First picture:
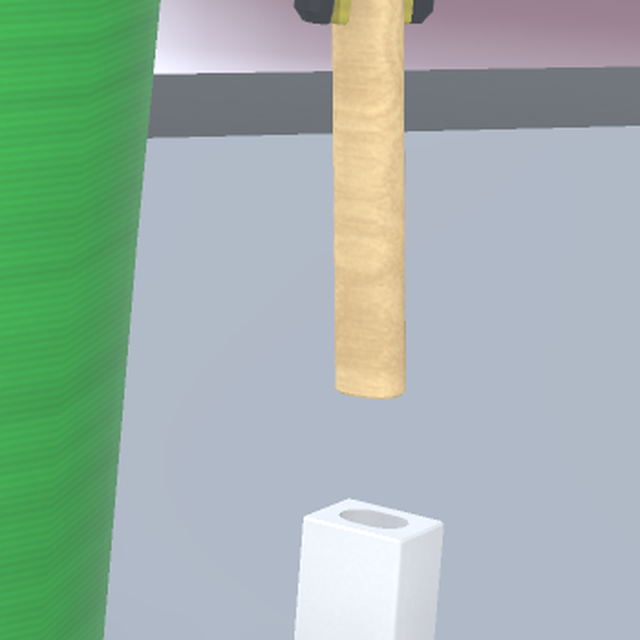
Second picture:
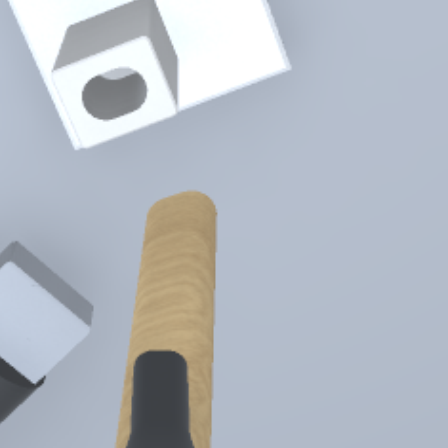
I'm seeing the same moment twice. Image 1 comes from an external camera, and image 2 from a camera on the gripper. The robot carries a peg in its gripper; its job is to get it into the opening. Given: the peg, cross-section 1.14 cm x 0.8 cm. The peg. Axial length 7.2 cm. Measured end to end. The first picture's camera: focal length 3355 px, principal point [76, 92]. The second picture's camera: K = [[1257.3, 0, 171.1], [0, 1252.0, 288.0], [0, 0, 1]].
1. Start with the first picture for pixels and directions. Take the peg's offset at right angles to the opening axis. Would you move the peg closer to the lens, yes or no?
No

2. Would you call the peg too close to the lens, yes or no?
Yes

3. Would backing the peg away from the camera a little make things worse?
No

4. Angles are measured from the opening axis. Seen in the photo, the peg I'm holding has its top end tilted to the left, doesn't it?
Yes

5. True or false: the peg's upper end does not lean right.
true

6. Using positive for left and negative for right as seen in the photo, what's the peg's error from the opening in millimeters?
+2 mm

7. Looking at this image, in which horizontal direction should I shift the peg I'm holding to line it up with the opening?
To the right.

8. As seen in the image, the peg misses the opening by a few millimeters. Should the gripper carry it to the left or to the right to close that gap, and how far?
To the right, 2 mm
